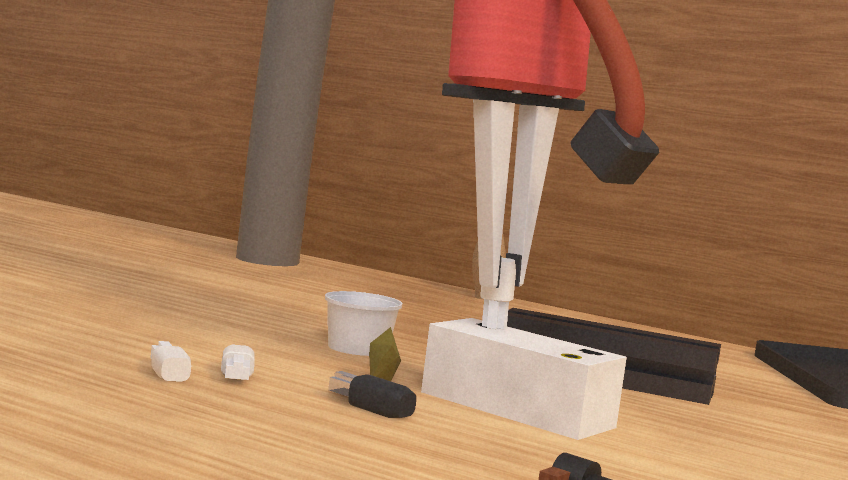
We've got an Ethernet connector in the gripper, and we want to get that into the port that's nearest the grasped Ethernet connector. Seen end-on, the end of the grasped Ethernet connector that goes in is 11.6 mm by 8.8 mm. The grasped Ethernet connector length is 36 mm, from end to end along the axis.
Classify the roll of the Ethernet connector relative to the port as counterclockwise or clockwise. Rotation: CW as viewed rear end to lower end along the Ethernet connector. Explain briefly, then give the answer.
Across its lower end, its midline runs from [483, 325] to [505, 328]
Matched to the port, that would run from [485, 324] to [503, 328]
So it's rolled about 18° counterclockwise
Final answer: Counterclockwise
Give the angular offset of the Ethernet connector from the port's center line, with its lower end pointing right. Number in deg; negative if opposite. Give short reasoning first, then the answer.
Lower end at [494, 326]
10 mm back along its center line: [495, 307]
If it were straight, that would be at [496, 307]
The difference has a component of 0.7 px left
At about 1.94 px/mm, that's 0.7 / 1.94 = 0.4 mm
Its rear end leans asin(0.4 / 10) = 2° that way, so its lower end points right
Final answer: 2
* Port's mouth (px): [488, 325]
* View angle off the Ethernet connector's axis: 77 degrees
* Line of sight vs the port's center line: 80 degrees
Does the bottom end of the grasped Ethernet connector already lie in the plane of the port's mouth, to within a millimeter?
Yes
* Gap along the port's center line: 0.7 mm
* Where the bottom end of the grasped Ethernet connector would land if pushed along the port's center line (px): [494, 327]
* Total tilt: 3 degrees
